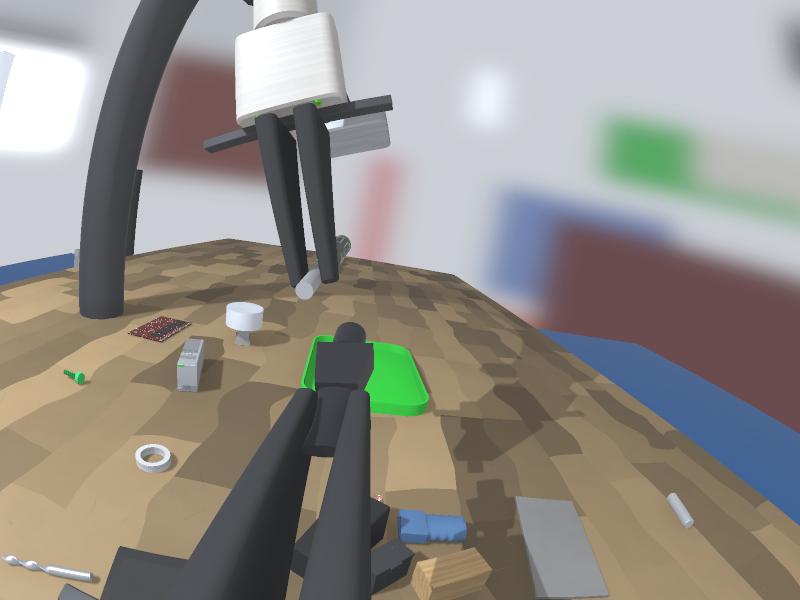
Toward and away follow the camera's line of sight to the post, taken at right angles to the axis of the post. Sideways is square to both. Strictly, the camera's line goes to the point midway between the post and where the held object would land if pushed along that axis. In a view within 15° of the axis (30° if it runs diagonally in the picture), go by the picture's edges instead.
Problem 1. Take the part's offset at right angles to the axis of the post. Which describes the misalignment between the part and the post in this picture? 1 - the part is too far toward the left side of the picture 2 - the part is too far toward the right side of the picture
2

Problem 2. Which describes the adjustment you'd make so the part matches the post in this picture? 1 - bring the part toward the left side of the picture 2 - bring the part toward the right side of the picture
1

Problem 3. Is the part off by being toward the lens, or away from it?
Away from the lens, 8.6 mm.

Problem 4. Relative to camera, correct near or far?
Near

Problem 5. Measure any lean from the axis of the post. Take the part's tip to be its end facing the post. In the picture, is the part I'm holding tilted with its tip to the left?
Yes

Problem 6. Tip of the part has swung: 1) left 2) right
1

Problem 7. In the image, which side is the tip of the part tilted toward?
Left
